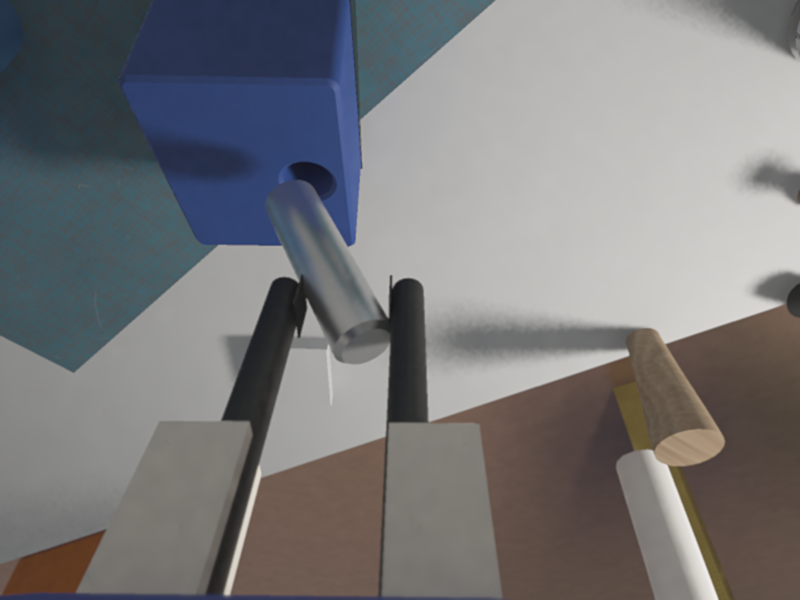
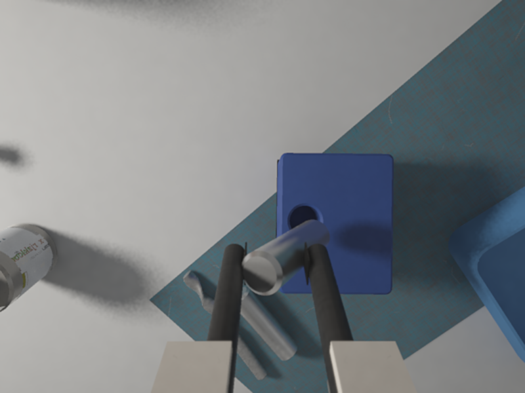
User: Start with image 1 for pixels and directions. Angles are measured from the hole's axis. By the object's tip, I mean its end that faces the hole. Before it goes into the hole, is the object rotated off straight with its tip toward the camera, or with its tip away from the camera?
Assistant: It's rotated with its tip away from the camera.
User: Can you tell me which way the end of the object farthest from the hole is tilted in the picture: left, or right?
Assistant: Right
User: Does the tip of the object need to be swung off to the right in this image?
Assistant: Yes.
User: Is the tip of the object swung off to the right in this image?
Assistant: No.
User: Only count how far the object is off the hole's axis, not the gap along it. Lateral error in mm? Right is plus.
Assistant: -6.0 mm
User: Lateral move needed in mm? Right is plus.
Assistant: 6.0 mm
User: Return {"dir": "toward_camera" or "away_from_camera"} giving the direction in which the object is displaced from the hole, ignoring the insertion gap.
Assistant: {"dir": "toward_camera"}
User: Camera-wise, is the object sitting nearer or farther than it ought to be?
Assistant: nearer
